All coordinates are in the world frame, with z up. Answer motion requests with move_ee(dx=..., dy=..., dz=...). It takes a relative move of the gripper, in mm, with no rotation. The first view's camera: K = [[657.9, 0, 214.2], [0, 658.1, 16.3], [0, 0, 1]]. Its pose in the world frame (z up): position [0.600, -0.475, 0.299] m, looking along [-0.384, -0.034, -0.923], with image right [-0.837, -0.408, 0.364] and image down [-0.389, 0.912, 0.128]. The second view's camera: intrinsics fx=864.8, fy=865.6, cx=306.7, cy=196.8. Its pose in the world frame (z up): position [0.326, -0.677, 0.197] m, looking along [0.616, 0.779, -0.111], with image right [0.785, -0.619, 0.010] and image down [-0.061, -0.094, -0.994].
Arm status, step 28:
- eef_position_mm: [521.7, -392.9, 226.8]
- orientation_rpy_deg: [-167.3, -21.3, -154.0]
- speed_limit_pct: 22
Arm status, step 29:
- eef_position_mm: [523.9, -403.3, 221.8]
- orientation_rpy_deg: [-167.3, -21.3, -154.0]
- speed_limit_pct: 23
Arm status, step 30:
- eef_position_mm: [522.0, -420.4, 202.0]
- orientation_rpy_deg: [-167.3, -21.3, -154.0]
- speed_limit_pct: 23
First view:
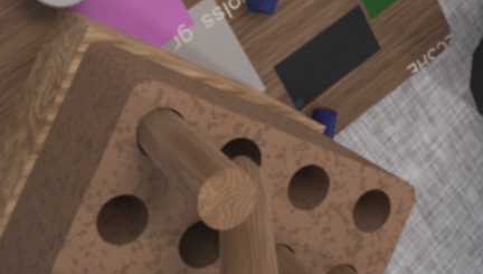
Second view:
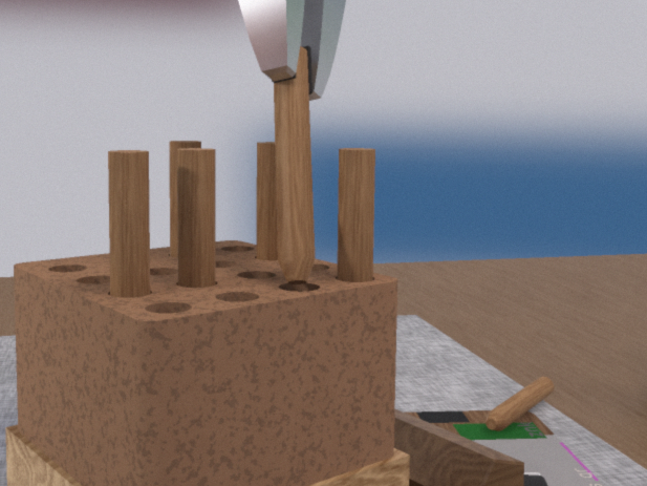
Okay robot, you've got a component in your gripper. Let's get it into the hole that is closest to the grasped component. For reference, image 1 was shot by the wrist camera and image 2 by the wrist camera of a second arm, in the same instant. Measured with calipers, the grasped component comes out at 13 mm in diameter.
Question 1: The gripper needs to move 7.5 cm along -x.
move_ee(dx=-75.0, dy=0.0, dz=0.0)
